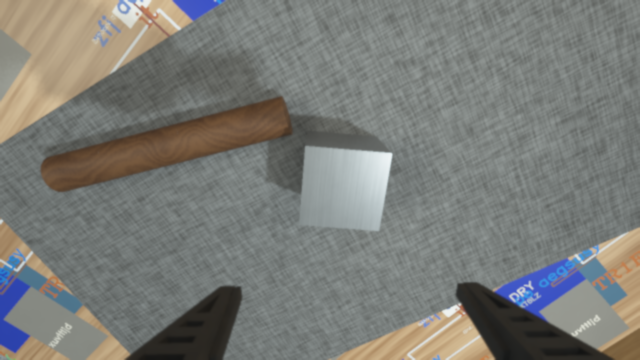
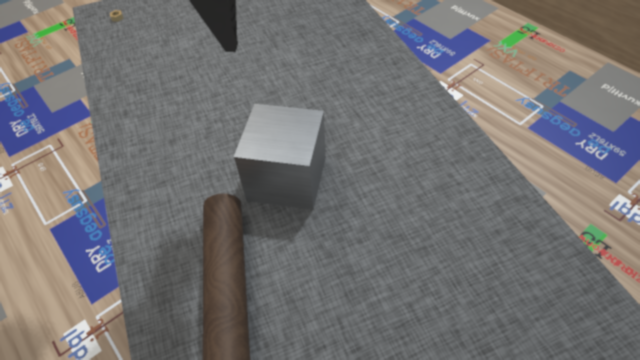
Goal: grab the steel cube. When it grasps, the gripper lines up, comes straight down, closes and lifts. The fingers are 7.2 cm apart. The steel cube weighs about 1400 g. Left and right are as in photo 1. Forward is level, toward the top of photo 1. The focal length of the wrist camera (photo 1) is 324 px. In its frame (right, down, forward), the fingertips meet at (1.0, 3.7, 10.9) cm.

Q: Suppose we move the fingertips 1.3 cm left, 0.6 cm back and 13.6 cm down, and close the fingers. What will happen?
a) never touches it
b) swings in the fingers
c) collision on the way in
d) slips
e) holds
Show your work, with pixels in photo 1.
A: Open fingertips: (264, 178) and (361, 177)
Their height above the table: 3.1 cm
Way in: a finger hits the steel cube at (369, 186).
Answer: c
